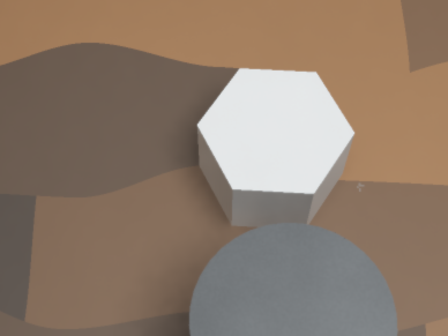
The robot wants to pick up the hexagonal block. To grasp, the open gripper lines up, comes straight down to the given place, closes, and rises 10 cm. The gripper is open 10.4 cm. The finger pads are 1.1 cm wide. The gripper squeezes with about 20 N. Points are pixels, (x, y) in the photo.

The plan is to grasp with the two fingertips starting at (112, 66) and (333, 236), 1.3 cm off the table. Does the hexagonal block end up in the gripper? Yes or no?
Yes
